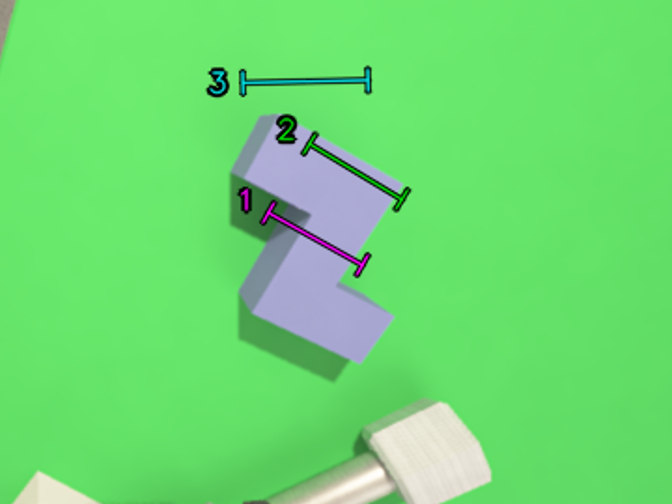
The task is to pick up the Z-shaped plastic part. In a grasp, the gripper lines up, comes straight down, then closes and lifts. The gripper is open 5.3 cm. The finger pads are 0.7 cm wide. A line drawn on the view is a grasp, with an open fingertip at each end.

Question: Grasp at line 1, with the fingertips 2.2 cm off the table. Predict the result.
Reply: It's held firmly, and lifts cleanly.
